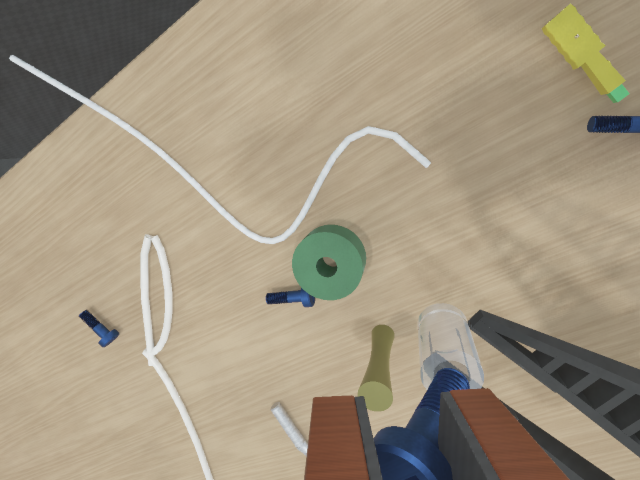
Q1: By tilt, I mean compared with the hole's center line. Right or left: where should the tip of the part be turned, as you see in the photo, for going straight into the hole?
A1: left
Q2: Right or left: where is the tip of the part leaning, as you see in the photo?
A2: right
